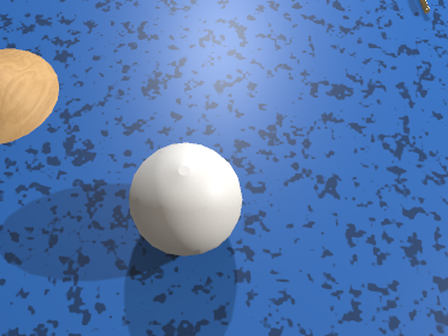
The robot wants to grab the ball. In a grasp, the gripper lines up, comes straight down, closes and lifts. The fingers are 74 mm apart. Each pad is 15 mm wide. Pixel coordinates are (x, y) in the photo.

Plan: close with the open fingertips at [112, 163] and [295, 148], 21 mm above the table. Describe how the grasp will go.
It slips out as the fingers close.
